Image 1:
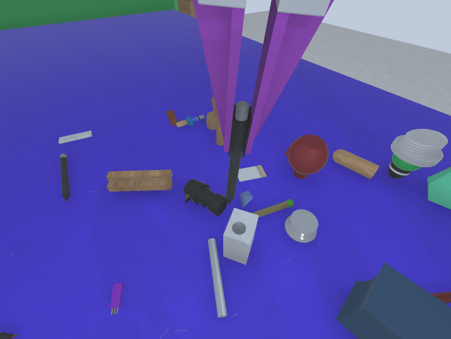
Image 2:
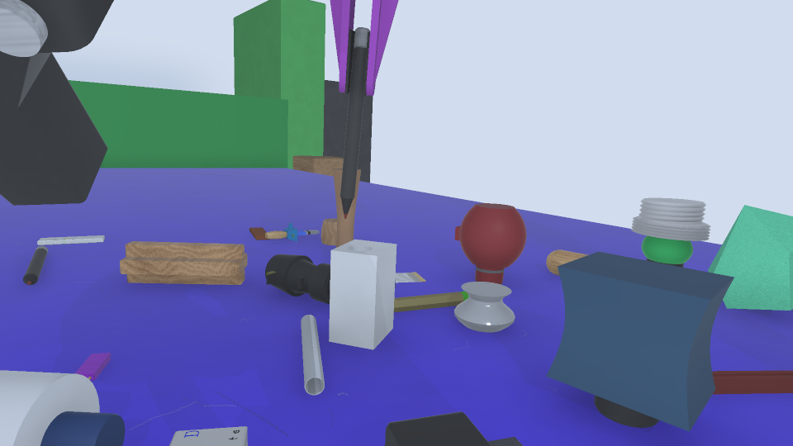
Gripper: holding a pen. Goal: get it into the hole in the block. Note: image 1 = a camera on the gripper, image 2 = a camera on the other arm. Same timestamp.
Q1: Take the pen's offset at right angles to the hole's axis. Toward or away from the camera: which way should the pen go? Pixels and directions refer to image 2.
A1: Toward the camera
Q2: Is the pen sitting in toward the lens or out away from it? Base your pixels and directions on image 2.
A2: out
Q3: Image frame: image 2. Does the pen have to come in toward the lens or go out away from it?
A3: in
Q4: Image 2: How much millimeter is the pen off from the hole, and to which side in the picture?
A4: 9 mm to the left
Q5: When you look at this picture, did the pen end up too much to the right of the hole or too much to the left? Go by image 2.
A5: left
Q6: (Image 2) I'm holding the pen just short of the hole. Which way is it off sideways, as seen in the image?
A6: Left.
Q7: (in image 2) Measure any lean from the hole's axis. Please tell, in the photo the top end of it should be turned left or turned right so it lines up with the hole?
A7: left
